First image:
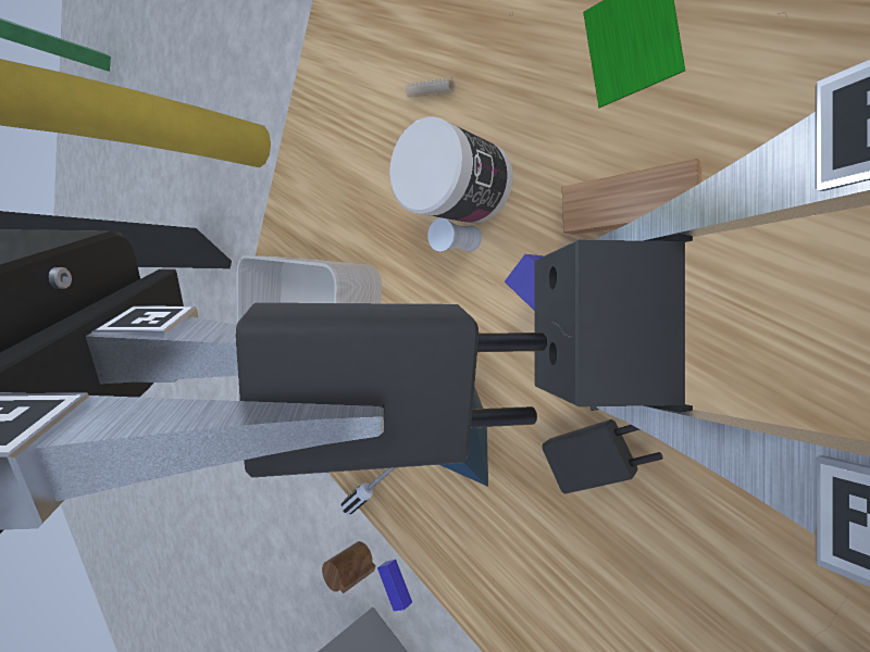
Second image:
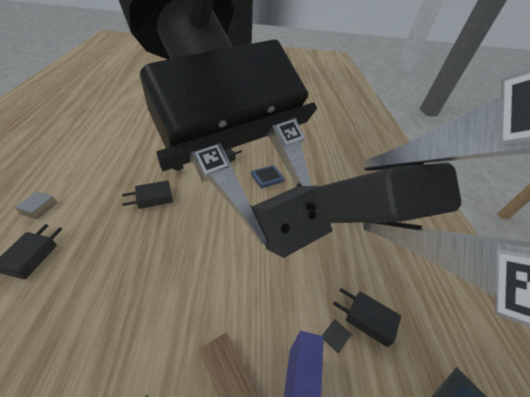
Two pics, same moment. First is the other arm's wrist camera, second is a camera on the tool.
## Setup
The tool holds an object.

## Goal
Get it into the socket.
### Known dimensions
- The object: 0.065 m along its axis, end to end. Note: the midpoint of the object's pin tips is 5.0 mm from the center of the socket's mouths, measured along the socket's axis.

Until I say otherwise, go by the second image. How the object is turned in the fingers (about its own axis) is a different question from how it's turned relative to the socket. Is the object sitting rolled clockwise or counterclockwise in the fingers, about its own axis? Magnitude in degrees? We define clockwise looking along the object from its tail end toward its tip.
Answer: Counterclockwise, 7°
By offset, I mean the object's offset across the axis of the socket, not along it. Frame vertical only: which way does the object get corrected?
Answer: Toward the bottom
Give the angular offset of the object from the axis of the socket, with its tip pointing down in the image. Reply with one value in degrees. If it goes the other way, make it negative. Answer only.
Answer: 7
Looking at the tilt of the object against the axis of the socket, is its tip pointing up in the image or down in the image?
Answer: Down
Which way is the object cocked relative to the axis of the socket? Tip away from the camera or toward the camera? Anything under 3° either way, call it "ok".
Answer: Away
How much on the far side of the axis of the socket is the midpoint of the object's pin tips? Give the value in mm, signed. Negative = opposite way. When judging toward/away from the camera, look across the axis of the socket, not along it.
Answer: 11.1
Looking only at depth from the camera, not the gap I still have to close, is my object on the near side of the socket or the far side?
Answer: It's on the far side.
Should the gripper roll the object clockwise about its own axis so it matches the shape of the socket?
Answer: No
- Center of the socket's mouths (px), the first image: (552, 315)
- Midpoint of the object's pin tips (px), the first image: (539, 379)
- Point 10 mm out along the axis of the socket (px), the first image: (513, 315)
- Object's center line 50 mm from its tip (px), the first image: (324, 386)
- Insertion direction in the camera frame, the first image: [1.00, 0.00, 0.07]
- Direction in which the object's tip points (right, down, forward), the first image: [0.98, 0.00, 0.20]
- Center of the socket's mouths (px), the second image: (299, 221)
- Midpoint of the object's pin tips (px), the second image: (322, 204)
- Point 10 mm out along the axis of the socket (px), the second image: (308, 223)
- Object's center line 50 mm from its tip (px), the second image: (392, 194)
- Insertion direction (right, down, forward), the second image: [-0.39, -0.02, 0.92]
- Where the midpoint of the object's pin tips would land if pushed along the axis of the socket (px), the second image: (317, 204)
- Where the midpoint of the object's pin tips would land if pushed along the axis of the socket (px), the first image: (559, 379)
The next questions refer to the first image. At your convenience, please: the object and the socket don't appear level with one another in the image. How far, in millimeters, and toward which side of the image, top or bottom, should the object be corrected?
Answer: Toward the top, 15.6 mm
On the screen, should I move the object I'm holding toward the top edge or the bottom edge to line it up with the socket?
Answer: top
